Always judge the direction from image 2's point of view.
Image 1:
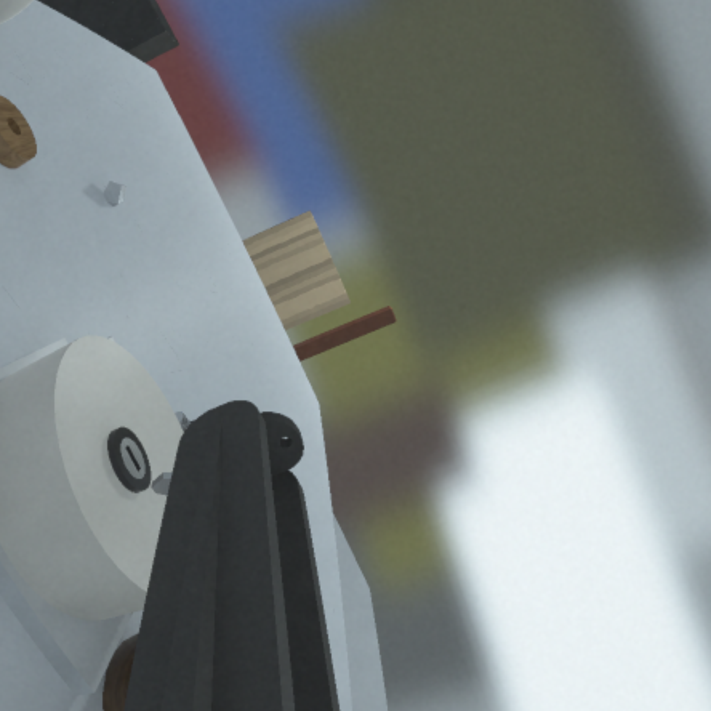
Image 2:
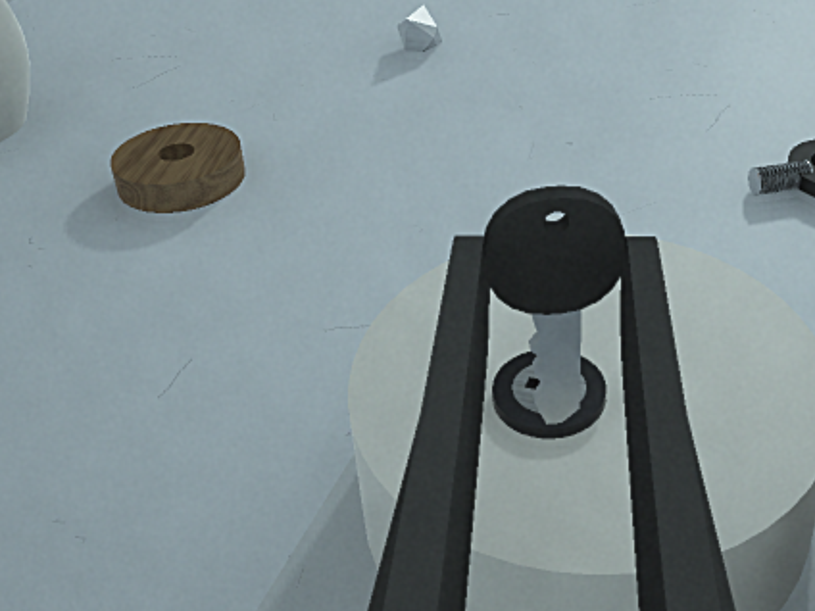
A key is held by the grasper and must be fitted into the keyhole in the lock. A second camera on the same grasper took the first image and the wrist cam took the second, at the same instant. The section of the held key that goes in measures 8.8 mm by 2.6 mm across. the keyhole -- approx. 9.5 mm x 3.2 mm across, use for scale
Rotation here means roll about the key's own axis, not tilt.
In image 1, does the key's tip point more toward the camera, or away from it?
Away
